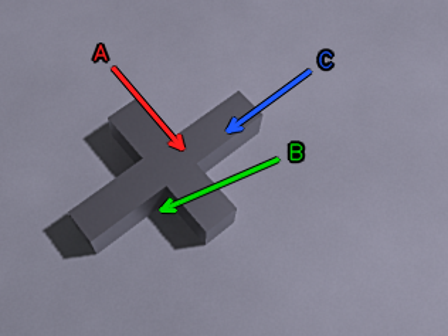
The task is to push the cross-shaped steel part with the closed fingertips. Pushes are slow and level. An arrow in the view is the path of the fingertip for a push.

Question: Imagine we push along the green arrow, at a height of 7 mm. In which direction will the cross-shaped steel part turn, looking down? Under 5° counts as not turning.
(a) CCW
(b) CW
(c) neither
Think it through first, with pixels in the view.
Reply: The push goes from (277, 159) to (162, 209).
In the view, it goes mostly left.
The center of mass is at (170, 169).
The push's line passes below the center of mass.
Pushing left, below the center of mass, turns it clockwise.
Answer: b
